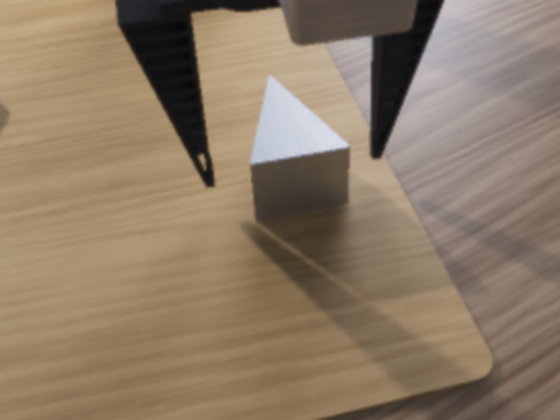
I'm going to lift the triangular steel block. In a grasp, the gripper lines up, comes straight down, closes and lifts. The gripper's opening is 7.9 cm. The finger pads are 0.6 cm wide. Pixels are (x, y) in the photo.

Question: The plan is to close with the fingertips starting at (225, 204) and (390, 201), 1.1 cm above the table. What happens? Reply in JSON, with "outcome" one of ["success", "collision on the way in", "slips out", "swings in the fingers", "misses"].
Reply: {"outcome": "slips out"}
